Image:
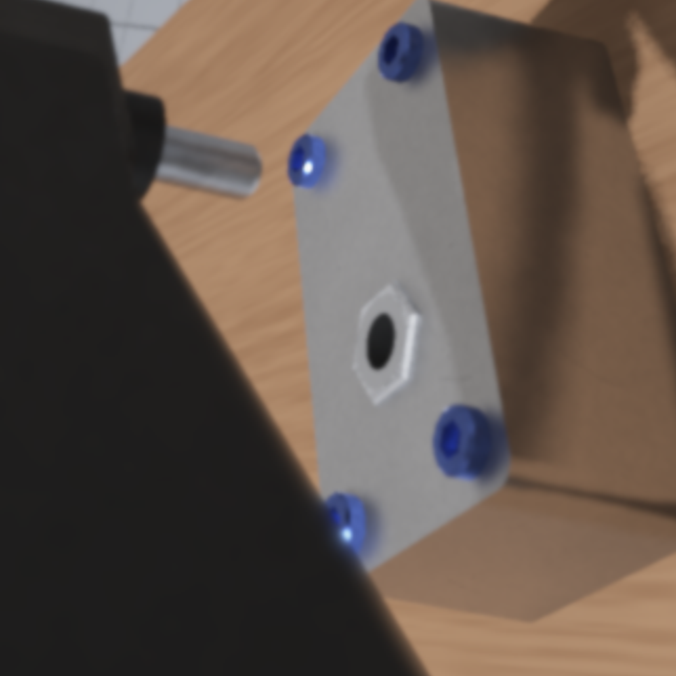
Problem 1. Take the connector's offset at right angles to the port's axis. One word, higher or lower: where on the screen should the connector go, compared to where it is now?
lower
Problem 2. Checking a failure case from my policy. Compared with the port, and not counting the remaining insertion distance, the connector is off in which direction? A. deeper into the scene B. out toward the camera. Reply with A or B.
B
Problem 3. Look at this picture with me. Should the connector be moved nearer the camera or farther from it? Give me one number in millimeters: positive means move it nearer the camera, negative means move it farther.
-10 mm
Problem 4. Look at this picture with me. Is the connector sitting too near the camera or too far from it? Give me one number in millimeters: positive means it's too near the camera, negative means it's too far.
+10 mm
